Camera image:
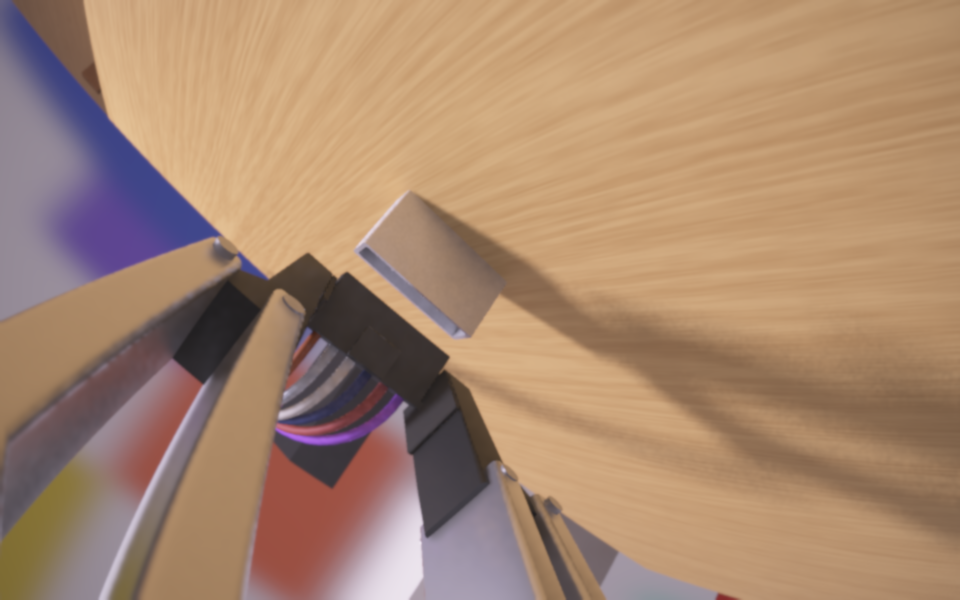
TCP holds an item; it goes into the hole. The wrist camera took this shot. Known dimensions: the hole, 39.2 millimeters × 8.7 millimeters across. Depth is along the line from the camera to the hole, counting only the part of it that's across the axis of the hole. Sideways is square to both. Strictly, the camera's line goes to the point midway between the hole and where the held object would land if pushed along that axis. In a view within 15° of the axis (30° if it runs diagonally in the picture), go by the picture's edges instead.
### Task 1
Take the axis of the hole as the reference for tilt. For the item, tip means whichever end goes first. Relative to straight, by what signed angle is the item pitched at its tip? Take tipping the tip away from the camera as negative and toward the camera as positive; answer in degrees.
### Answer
+4°

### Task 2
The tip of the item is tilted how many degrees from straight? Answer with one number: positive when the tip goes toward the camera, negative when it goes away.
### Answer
+4°
